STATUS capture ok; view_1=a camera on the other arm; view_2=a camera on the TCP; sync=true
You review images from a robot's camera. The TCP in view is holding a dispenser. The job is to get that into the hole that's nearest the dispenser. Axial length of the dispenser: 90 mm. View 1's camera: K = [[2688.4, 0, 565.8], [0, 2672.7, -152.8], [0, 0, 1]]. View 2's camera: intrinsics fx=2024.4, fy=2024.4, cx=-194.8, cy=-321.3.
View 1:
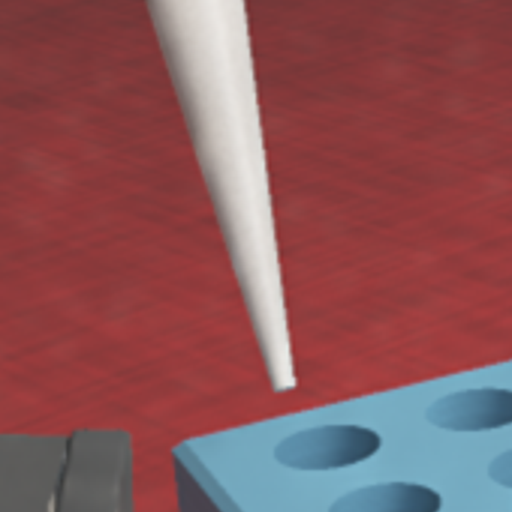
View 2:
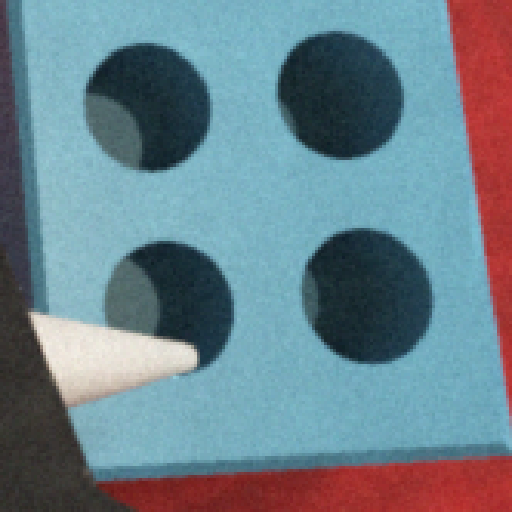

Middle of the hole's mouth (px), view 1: [327, 447]
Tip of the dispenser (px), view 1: [284, 389]
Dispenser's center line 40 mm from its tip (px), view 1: [203, 37]
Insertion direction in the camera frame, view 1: [0.08, 0.98, 0.20]
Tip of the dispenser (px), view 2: [185, 358]
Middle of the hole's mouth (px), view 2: [169, 308]
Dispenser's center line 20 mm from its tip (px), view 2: [77, 362]
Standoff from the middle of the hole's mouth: 7.5 mm
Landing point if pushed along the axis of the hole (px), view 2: [172, 356]
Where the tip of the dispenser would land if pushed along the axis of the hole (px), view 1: [291, 455]
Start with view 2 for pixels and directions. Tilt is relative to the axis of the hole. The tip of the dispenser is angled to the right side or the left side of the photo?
It is angled to the right side.
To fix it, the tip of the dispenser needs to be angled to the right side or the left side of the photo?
It needs to be angled to the left side.
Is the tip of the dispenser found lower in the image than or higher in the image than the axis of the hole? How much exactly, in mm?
Lower, 4.0 mm
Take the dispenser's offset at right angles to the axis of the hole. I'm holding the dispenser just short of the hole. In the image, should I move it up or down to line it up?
up
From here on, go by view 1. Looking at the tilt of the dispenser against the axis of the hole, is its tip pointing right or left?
Right
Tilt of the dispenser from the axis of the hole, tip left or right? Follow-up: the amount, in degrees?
Right, 7.1 deg
